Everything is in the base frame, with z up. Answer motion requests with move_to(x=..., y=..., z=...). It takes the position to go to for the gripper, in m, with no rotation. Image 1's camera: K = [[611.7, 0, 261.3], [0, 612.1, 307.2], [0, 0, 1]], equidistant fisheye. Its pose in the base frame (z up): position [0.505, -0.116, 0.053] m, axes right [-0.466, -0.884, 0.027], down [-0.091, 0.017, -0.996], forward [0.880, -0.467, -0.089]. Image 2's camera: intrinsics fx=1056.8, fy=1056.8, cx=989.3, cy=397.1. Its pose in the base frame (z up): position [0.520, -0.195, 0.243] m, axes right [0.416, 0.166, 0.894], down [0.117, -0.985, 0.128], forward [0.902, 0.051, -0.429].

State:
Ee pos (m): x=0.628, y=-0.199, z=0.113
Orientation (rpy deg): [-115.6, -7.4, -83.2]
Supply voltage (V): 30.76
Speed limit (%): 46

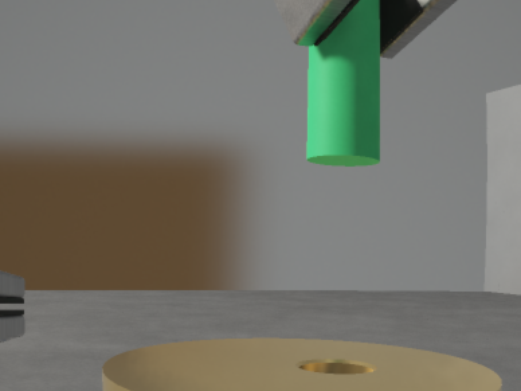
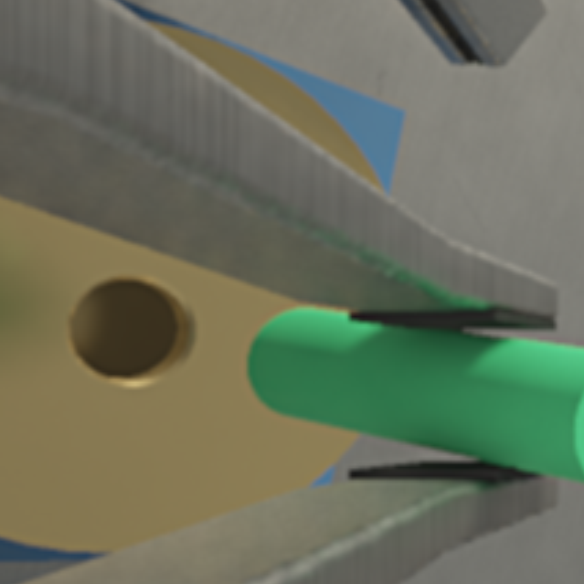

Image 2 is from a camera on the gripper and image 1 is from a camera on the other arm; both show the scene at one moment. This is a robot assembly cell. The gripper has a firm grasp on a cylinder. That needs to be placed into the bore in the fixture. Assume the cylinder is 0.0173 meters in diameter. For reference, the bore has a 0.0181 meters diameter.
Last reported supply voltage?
30.76 V
